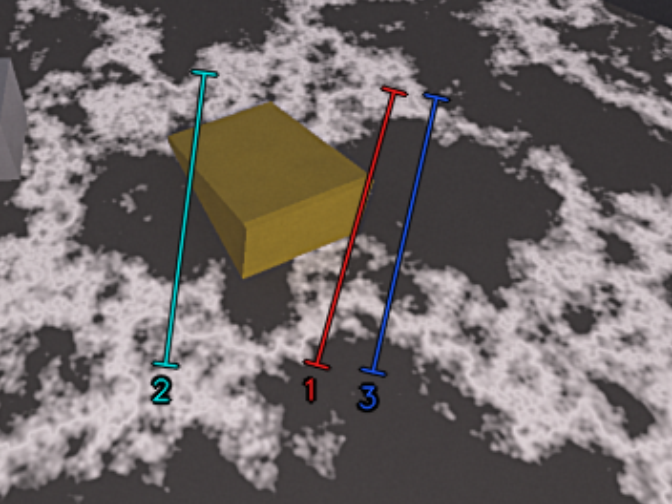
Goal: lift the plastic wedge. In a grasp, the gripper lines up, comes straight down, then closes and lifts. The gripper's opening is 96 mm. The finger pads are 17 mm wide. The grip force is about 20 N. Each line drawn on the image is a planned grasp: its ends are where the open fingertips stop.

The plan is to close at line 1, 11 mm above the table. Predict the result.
It slips out as the fingers close.
